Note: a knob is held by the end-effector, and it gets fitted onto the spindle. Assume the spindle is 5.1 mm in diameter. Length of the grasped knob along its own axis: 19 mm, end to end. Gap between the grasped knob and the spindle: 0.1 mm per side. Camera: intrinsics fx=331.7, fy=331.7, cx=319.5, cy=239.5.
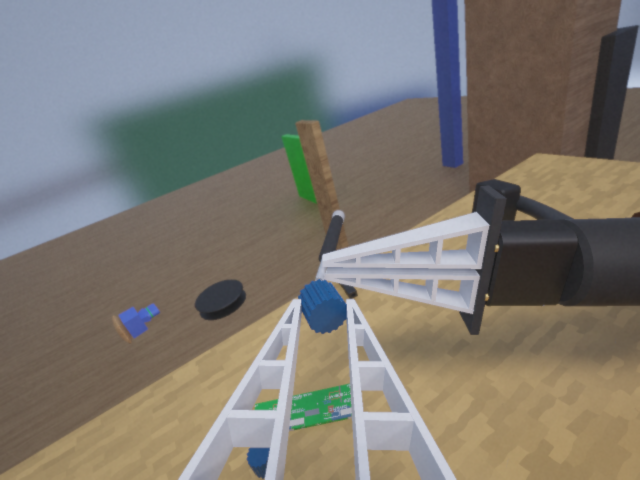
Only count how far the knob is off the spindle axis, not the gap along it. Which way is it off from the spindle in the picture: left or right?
Right

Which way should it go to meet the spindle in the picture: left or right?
Left

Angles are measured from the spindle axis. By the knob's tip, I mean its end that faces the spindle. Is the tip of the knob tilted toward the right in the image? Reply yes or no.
no

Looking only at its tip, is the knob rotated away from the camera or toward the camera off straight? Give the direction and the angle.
Away from the camera, 8°
